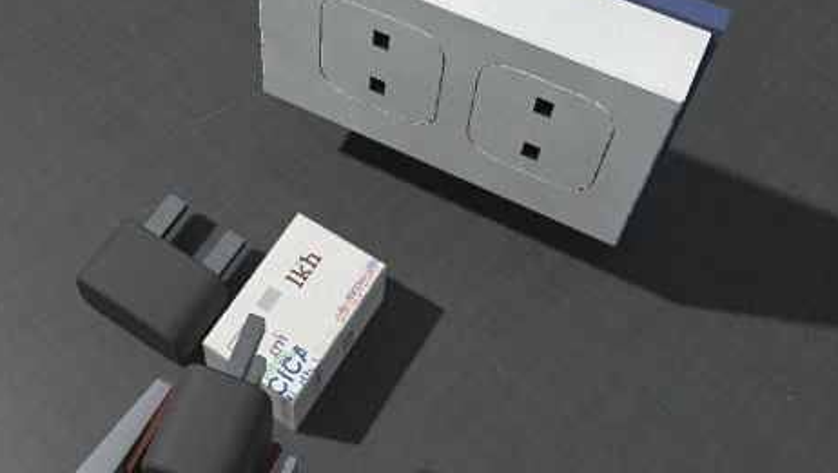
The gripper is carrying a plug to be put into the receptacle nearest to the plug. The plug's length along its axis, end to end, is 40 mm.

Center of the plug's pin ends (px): [258, 340]
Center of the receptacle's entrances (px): [379, 63]
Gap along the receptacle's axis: 84 mm
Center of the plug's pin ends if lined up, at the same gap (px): [225, 324]
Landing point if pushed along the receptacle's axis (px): [409, 75]
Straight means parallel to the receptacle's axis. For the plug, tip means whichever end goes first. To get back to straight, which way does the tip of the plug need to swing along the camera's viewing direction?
Toward the camera
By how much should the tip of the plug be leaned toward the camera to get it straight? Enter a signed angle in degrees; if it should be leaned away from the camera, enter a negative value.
4.1°
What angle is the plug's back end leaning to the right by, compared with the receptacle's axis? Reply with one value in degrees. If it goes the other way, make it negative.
6.3
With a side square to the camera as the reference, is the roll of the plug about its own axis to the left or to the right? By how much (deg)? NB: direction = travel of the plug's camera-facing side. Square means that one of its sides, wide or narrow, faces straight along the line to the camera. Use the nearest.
Left, 10.0°
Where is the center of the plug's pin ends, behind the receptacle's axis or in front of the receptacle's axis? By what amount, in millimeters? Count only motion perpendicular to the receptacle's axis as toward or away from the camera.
In front, 3 mm
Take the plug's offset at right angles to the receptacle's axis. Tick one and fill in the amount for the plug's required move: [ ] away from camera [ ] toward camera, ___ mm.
Away from camera, 3 mm
